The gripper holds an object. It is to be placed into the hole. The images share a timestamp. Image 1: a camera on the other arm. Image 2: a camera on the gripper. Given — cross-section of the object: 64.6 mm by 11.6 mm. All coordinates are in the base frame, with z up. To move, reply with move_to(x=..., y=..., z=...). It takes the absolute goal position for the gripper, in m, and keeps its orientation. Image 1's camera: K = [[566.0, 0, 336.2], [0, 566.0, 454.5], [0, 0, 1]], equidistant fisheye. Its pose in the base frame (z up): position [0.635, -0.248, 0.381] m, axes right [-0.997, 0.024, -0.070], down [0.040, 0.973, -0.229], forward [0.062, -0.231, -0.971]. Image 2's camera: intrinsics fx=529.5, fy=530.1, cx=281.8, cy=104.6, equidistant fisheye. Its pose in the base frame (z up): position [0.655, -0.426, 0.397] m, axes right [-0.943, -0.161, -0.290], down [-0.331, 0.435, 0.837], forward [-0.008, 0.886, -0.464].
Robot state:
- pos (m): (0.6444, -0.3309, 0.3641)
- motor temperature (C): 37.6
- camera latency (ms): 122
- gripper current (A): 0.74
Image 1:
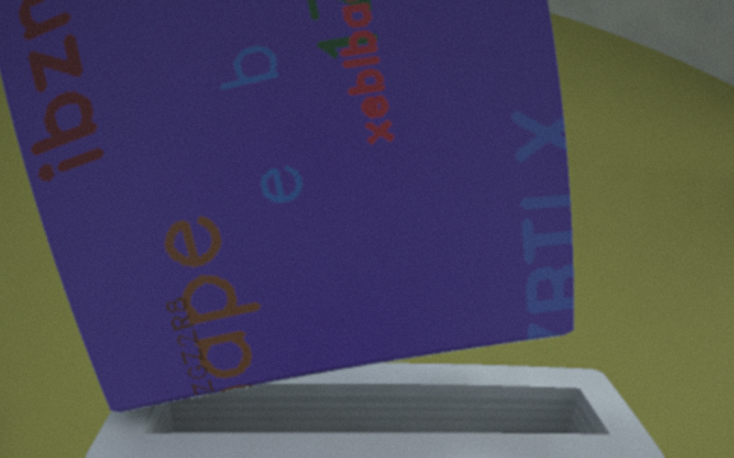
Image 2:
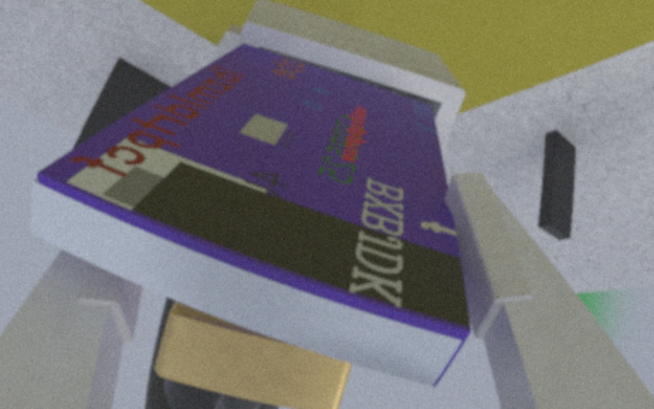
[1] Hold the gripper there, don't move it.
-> move_to(x=0.6444, y=-0.3309, z=0.3641)

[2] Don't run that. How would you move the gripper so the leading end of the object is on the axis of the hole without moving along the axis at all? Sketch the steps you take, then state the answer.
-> Now at (0.6444, -0.3309, 0.3641)
Move by (-0.0063, 0.0016, 0.0008)
x: 0.6444 - 0.0063 = 0.6381
y: -0.3309 + 0.0016 = -0.3293
z: 0.3641 + 0.0008 = 0.3649
=> move_to(x=0.6381, y=-0.3293, z=0.3649)
